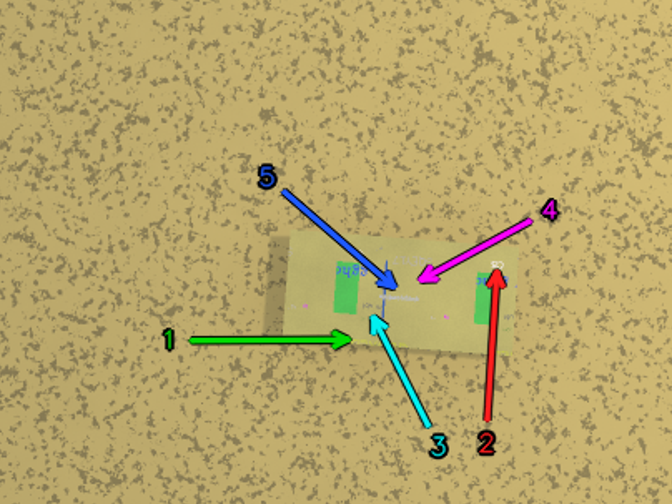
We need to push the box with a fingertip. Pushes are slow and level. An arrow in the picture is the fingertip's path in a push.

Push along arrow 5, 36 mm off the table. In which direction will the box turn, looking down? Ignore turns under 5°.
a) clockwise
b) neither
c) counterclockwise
c
